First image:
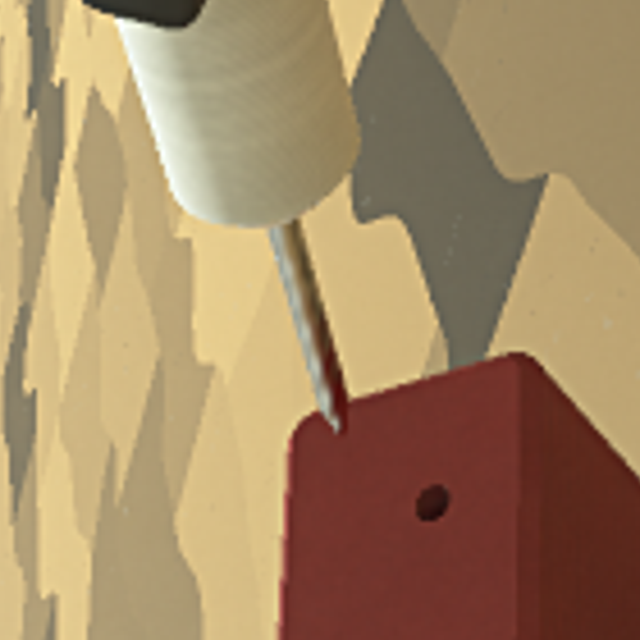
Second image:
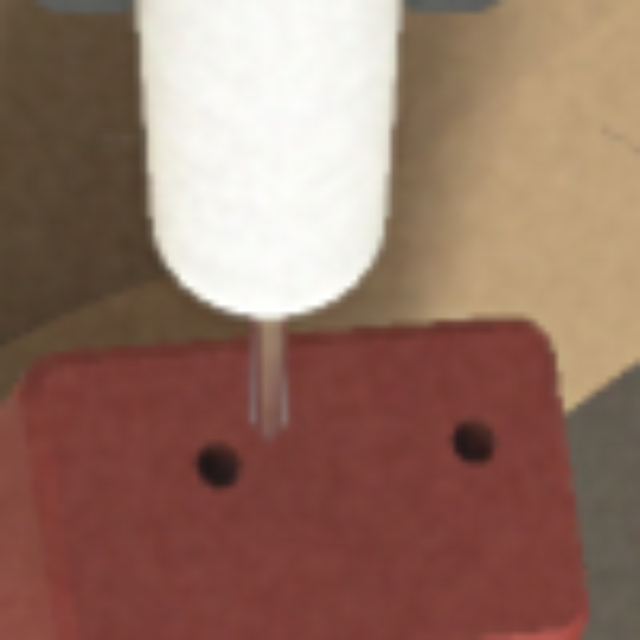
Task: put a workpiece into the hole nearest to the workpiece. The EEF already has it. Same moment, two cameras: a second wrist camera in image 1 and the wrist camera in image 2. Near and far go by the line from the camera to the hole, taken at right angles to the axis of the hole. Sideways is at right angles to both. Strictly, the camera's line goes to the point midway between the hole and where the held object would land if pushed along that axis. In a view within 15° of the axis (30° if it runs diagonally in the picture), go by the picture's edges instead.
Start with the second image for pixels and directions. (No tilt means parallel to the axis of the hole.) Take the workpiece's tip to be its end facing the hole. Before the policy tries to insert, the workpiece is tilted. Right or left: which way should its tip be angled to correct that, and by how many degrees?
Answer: Left, 15 degrees

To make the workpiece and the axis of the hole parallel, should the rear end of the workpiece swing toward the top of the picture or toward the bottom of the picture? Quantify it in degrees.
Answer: 15° down

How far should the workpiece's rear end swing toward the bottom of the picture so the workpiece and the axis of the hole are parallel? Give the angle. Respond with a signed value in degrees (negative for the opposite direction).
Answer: 15
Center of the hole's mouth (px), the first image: [432, 503]
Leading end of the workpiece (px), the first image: [343, 435]
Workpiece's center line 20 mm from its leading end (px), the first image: [273, 190]
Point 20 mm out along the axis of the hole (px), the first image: [278, 355]
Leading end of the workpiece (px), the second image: [268, 443]
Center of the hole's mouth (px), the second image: [218, 465]
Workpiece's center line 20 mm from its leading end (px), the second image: [268, 238]
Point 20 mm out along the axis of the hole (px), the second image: [317, 378]
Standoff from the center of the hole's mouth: 1.02 cm
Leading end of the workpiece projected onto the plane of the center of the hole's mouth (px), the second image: [221, 484]
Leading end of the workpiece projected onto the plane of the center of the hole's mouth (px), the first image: [418, 506]
